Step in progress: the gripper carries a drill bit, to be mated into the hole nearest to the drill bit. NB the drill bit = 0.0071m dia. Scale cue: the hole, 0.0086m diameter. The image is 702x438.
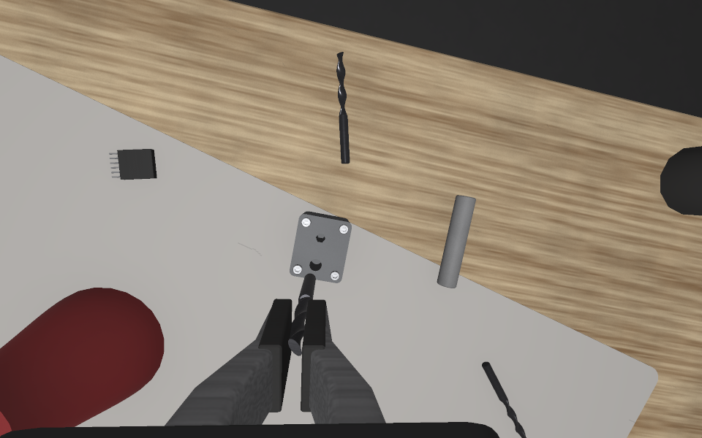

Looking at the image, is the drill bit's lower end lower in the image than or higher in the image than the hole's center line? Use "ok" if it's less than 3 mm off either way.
ok

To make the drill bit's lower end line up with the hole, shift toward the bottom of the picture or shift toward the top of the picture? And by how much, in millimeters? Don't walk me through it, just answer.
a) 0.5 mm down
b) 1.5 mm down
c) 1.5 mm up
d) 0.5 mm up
c

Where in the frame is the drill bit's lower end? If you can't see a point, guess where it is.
(310, 278)

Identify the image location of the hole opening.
(315, 265)

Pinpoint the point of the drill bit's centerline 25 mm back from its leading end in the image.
(307, 291)

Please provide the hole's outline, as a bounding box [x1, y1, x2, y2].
[309, 259, 321, 271]

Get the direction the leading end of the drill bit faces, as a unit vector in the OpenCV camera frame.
[-0.07, -0.08, 0.99]

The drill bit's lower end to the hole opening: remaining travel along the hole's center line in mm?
Unclear from nearly end-on: about 25 to 48 mm. A look from the side would settle it.

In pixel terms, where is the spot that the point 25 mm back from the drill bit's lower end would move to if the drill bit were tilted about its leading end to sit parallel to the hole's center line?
(307, 291)

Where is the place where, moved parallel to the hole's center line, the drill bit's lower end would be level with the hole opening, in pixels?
(312, 267)

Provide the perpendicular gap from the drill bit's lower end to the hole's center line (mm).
2.6
